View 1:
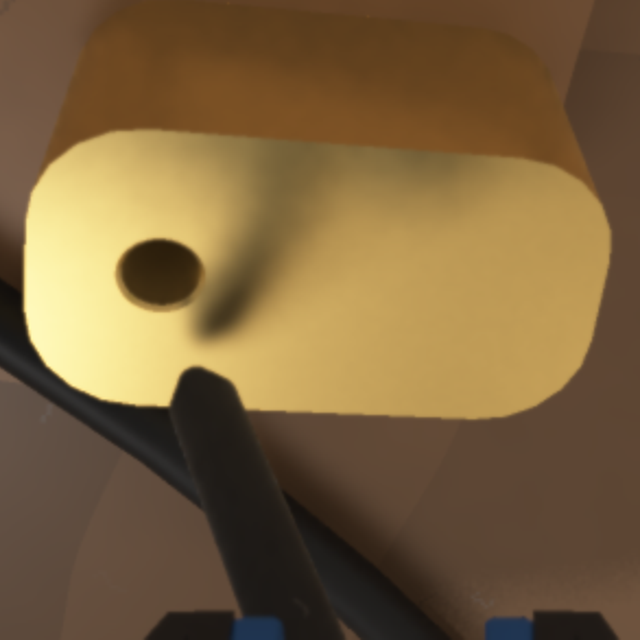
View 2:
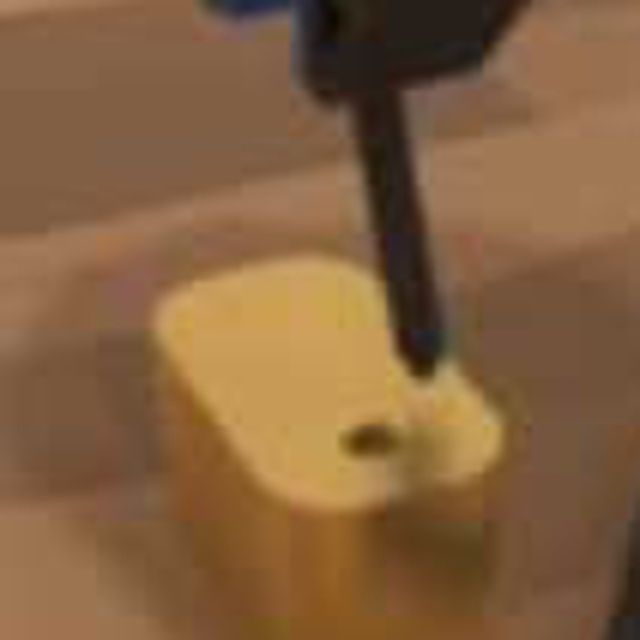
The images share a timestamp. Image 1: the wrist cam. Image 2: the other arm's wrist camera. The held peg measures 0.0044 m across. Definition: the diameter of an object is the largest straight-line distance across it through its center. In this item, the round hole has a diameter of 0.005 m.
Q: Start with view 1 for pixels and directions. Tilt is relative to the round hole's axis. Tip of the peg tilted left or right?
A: Left
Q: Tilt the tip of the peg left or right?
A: Right
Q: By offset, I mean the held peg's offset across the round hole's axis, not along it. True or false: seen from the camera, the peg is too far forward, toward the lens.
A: False
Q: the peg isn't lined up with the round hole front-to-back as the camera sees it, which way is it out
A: back, away from the camera
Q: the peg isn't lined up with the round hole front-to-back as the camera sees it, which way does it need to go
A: forward, toward the camera
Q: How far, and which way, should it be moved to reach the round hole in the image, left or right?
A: 2.9 mm left
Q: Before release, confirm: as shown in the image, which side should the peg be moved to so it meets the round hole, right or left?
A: Left
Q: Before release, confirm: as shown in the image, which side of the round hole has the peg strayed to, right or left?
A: Right
